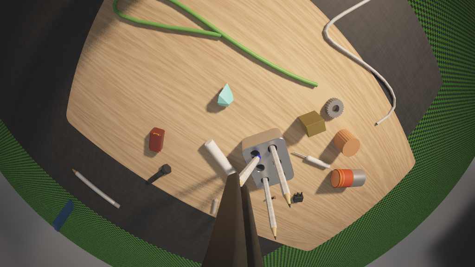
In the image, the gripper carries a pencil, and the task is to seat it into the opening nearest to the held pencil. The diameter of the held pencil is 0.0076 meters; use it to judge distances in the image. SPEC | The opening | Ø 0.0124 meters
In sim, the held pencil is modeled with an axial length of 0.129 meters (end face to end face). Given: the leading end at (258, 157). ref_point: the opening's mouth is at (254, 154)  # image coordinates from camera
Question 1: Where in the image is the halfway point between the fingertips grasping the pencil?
(238, 181)

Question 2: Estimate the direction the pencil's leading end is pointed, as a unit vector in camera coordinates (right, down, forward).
[0.23, -0.04, 0.97]

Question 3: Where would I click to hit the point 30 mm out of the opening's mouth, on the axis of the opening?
(256, 168)

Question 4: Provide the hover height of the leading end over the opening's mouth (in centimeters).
0.14 cm

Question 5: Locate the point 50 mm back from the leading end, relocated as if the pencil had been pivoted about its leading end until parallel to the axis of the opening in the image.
(262, 182)

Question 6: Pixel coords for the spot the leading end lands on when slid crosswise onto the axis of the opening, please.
(254, 155)

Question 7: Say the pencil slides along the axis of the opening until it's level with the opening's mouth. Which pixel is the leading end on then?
(258, 156)

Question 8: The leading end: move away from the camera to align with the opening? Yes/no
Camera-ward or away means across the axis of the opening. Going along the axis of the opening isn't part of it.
No

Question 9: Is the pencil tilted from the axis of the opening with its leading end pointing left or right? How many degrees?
Right, 9°

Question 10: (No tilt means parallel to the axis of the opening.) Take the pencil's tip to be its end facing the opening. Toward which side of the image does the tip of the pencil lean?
Right

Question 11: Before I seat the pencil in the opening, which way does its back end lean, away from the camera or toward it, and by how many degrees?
Toward the camera, by 26 degrees.
